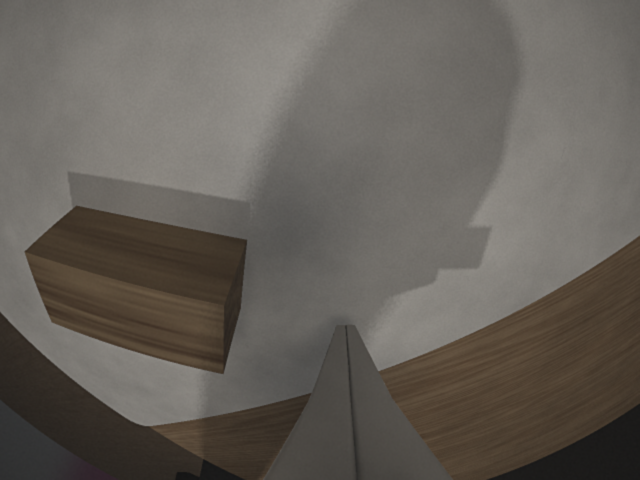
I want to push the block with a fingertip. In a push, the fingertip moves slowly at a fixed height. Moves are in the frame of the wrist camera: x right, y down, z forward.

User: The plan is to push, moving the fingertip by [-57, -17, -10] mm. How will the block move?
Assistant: It slides along with almost no turn.
